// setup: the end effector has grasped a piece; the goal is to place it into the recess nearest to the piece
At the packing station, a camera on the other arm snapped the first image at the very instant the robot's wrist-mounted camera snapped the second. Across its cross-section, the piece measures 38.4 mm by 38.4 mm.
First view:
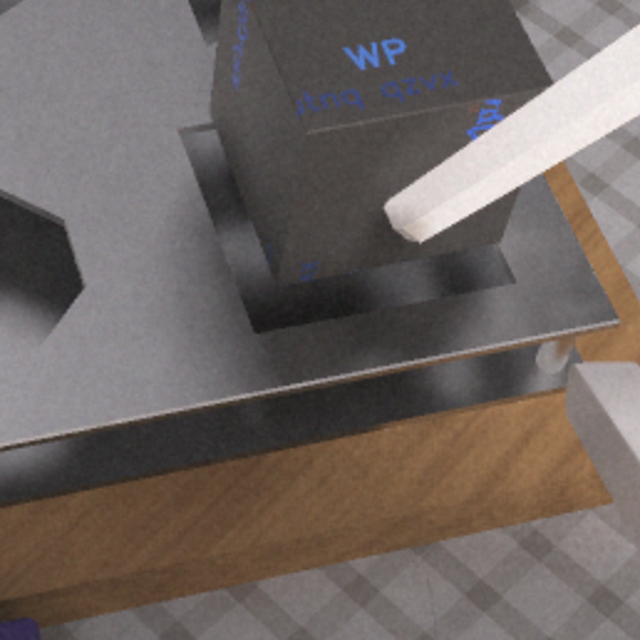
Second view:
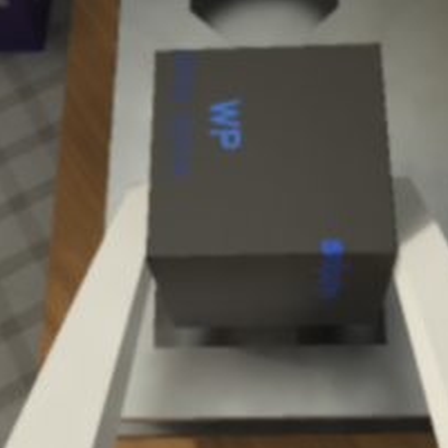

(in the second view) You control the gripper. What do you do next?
It's lined up and straight, so slide it straight in.
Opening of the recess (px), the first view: (342, 203)
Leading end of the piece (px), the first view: (350, 177)
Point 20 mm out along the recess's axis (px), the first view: (361, 121)
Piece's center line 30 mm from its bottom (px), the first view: (380, 47)
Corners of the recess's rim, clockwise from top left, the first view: (177, 128), (420, 86), (517, 283), (254, 334)
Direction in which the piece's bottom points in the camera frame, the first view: [-0.01, 0.54, 0.84]
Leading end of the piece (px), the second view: (273, 233)
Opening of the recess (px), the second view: (267, 237)
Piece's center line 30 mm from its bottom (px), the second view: (269, 163)
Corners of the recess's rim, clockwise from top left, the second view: (161, 141), (372, 136), (387, 344), (152, 348)
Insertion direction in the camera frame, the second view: [0.04, 0.41, 0.91]
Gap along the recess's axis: 0.0050 m
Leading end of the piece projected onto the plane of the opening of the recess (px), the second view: (274, 242)
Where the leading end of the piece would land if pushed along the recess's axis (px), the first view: (346, 196)
